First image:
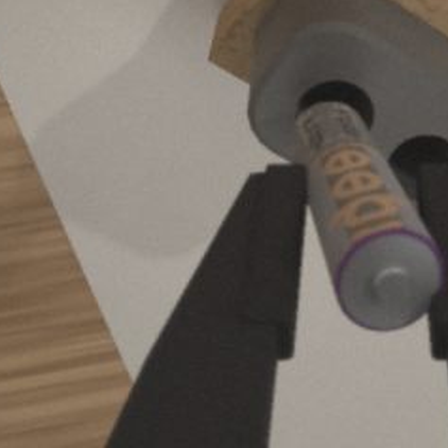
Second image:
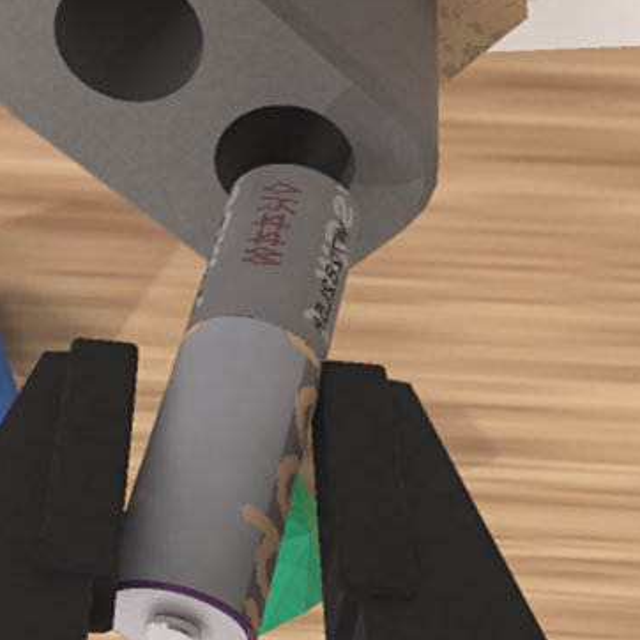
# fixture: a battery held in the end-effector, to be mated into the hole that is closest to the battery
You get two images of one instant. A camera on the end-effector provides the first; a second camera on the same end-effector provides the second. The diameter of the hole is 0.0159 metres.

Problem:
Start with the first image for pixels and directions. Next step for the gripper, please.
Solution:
Tilt the battery's back end 7.2° to the left and 8.6° further from the camera, pivoting on its tip. Move the battery 0.18 cm to the right. Then slide it straight in.
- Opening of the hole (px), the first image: [334, 116]
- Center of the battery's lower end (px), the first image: [327, 137]
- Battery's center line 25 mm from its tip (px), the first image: [353, 195]
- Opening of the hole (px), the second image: [284, 164]
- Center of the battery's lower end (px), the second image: [294, 210]
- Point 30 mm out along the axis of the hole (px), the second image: [259, 350]
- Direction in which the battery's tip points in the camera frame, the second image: [0.23, -0.78, 0.59]
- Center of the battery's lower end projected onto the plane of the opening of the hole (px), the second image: [299, 167]
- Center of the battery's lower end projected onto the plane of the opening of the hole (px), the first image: [326, 116]
